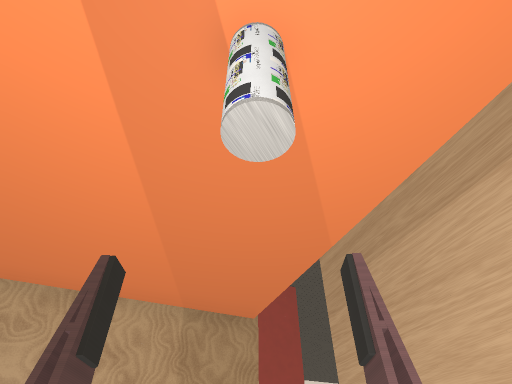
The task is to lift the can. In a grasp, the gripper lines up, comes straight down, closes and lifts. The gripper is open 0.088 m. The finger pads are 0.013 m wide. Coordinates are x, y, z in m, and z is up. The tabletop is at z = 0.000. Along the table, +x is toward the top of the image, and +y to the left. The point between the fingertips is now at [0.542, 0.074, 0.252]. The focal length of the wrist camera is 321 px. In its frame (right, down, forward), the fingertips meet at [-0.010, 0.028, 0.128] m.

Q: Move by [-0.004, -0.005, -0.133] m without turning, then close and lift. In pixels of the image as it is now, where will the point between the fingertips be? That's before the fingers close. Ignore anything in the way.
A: [248, 94]

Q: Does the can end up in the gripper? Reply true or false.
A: false
